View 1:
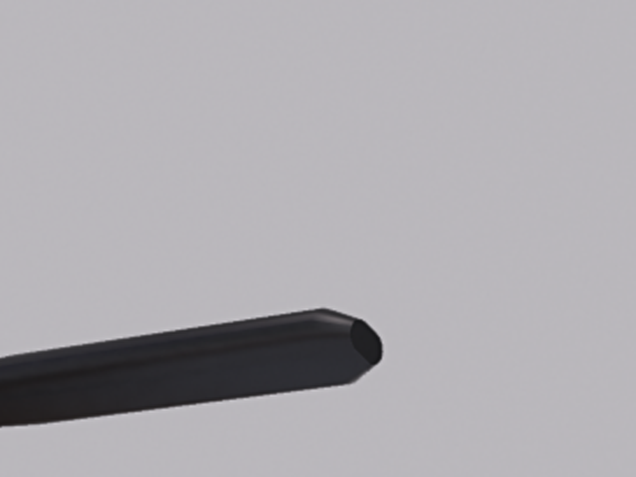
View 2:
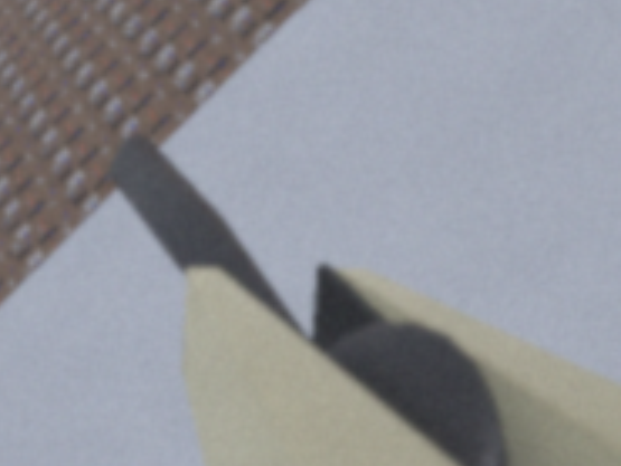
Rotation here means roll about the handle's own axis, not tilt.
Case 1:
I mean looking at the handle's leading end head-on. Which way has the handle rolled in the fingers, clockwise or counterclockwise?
Counterclockwise
